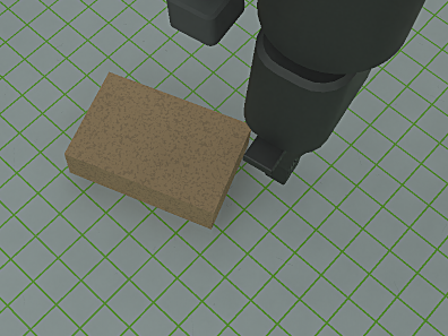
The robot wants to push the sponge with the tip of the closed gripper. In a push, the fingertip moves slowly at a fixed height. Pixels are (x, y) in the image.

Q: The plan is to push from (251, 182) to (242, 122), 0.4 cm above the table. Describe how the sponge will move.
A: It slides, and turns counterclockwise by about 20° (seen from above).
